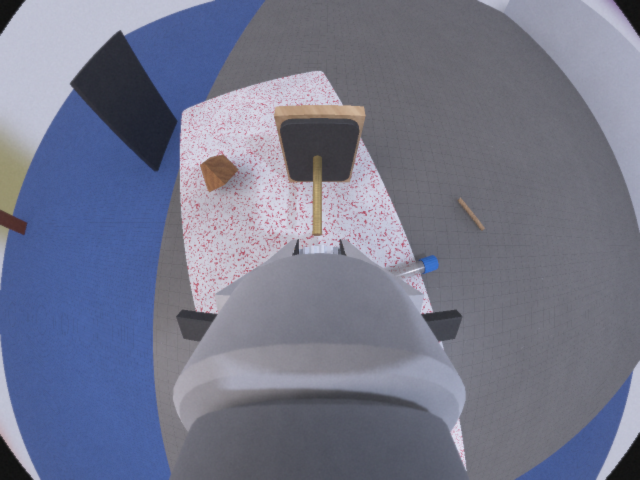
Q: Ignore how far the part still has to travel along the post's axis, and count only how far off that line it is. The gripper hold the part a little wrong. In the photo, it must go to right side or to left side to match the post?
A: Left side
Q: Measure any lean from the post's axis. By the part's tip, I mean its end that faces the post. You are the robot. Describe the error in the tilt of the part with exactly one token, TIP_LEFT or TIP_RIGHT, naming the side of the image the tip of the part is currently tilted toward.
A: TIP_LEFT
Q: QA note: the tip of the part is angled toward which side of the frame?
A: Left
